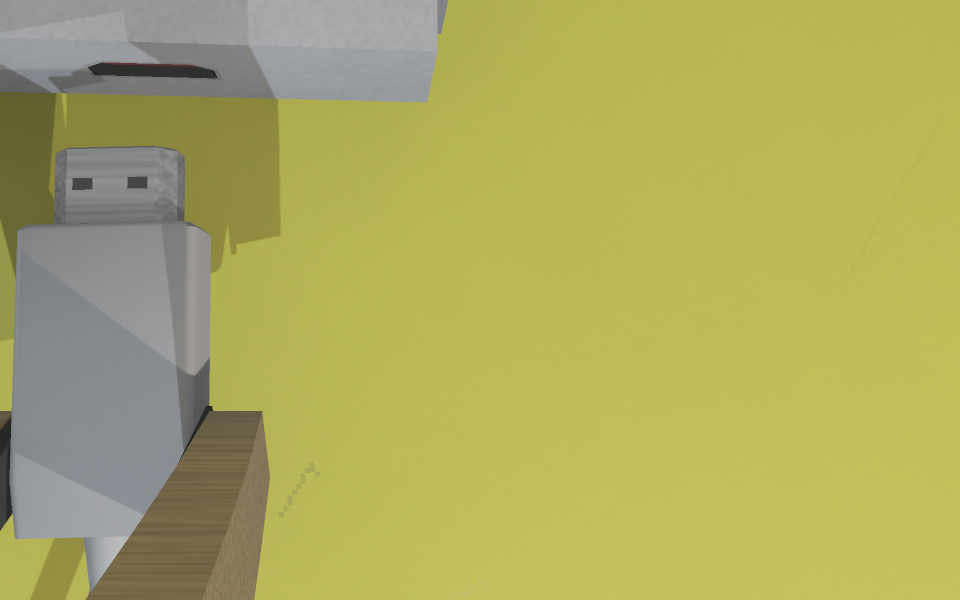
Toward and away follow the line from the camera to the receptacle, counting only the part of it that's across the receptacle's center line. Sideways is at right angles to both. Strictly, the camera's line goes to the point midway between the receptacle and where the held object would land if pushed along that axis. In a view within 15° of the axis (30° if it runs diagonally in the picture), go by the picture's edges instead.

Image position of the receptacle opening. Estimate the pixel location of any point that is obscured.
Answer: [152, 70]
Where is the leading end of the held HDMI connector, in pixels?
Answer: [118, 151]
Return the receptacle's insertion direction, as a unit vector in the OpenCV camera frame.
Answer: [-0.01, -1.00, 0.08]
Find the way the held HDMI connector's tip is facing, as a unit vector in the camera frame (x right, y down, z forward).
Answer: [-0.02, -0.99, 0.11]
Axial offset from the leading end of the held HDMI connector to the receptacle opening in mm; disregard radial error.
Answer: 10.9 mm
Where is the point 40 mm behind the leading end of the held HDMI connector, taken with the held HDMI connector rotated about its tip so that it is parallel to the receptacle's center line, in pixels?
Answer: [110, 504]
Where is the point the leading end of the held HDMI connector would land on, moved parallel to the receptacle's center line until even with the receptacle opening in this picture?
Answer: [120, 58]
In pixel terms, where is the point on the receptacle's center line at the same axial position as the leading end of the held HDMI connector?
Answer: [150, 159]
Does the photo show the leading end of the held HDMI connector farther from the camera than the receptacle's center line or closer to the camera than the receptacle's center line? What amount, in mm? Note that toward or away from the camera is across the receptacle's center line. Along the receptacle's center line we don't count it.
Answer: Closer, 3.2 mm
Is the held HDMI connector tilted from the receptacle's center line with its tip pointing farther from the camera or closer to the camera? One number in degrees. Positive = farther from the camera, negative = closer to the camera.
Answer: 2
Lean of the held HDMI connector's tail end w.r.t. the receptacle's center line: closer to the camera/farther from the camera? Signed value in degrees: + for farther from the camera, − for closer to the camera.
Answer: -2
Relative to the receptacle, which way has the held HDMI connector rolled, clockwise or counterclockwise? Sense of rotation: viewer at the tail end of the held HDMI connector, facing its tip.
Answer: Counterclockwise
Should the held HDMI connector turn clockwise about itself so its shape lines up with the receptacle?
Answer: Yes
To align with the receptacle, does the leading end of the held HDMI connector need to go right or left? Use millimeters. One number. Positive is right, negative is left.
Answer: 3.6
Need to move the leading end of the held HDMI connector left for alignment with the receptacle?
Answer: No
